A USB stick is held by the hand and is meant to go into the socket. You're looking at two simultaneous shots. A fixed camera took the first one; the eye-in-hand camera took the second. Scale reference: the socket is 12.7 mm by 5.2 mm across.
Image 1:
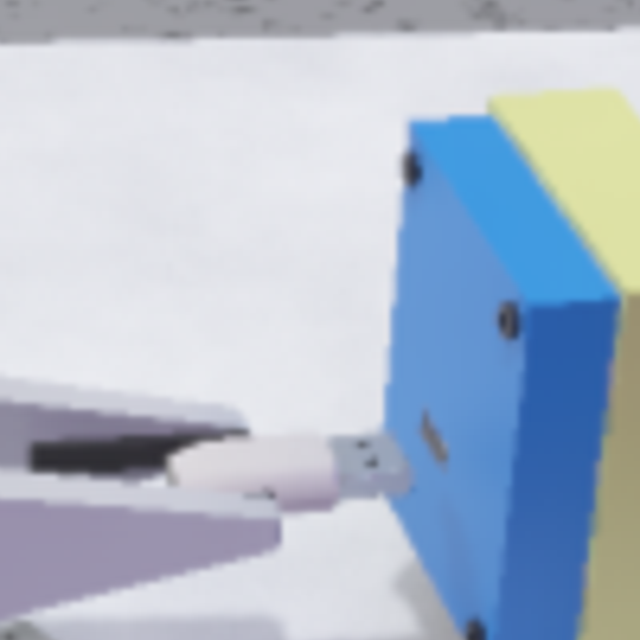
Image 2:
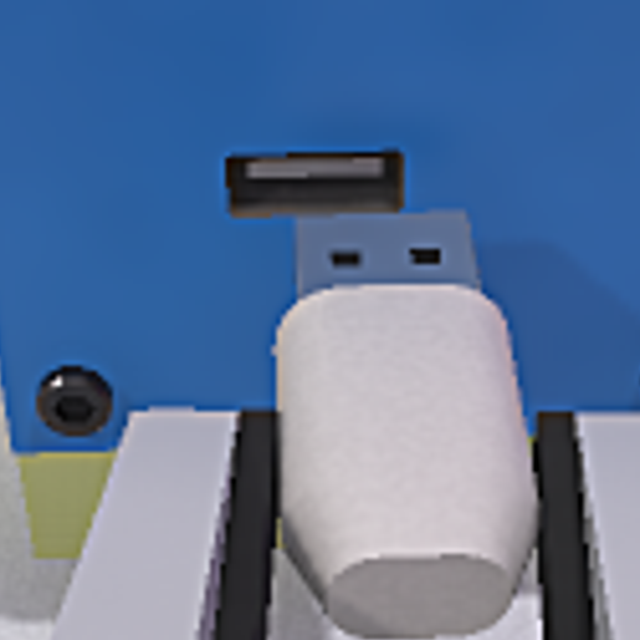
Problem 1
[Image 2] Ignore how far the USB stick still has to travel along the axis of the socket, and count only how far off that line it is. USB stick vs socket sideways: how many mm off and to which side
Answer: 4 mm, right
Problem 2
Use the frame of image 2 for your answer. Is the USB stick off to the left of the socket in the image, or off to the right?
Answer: It's off to the right.
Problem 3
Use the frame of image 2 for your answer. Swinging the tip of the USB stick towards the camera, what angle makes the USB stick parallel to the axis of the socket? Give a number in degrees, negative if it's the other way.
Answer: 0
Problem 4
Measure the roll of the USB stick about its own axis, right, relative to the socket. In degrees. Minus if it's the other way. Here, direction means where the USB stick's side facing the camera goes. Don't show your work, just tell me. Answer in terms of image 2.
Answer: 0
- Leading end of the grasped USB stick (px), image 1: [401, 461]
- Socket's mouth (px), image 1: [433, 440]
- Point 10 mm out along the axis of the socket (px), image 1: [373, 446]
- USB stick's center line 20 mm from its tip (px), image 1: [277, 475]
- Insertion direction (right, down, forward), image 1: [0.94, -0.12, 0.31]
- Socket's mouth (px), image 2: [315, 184]
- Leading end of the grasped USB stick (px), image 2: [380, 239]
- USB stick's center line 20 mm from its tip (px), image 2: [399, 415]
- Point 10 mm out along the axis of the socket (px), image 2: [320, 261]
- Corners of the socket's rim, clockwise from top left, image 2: [224, 155], [404, 150], [404, 213], [228, 218]
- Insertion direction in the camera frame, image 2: [-0.08, -0.66, 0.74]
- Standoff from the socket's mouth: 7 mm
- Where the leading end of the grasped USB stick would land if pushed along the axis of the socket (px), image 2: [375, 189]
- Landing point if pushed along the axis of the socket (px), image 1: [441, 457]
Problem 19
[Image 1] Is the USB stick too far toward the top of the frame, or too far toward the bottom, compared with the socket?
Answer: Too far toward the bottom
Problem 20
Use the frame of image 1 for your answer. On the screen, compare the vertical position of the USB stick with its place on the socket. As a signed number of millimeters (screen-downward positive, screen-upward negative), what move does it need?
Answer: -3 mm
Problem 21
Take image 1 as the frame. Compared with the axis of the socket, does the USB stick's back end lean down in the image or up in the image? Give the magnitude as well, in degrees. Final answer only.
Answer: 0 deg
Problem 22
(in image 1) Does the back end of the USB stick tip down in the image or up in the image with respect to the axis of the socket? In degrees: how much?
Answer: 0 deg
